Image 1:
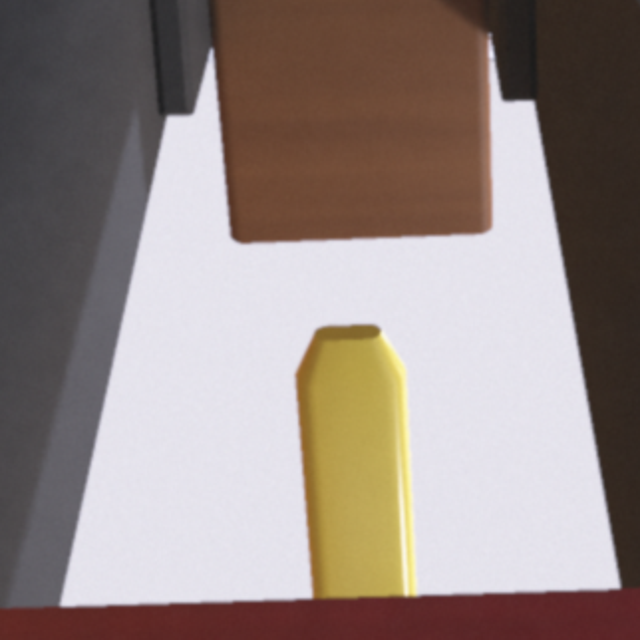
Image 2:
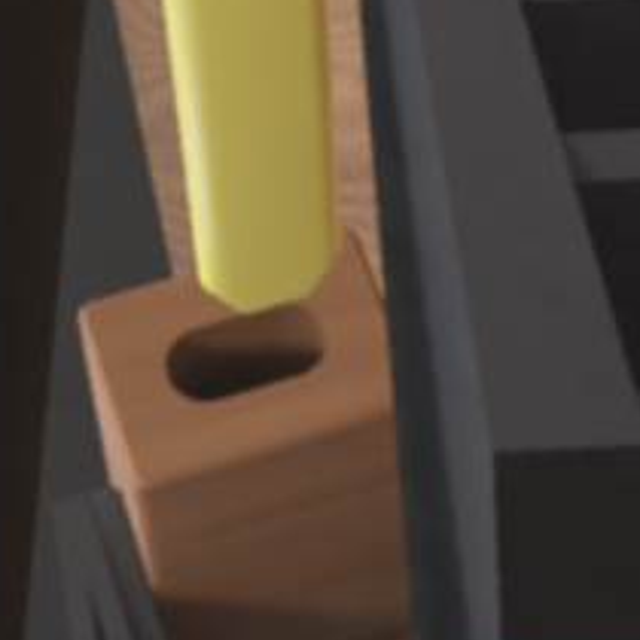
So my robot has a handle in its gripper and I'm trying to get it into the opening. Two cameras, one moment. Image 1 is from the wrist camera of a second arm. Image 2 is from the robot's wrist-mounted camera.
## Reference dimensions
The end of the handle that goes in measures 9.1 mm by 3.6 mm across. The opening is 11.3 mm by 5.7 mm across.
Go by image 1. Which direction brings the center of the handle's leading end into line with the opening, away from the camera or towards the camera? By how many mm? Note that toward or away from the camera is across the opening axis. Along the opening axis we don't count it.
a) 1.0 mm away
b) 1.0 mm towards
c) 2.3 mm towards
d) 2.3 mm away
d
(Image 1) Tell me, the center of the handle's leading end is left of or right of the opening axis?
Left
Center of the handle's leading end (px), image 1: [347, 332]
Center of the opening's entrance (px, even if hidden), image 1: [361, 192]
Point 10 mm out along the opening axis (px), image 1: [367, 297]
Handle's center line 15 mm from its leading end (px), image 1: [356, 478]
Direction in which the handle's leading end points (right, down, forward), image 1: [-0.06, -0.87, -0.48]
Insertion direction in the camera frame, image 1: [-0.06, -0.87, -0.48]
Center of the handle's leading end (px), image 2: [273, 290]
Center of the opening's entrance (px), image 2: [246, 352]
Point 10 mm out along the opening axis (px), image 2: [238, 279]
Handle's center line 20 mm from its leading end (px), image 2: [258, 125]
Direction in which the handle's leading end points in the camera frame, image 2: [0.08, 0.59, 0.80]
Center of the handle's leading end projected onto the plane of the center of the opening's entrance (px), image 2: [281, 374]
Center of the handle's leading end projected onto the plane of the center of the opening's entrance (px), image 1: [339, 209]
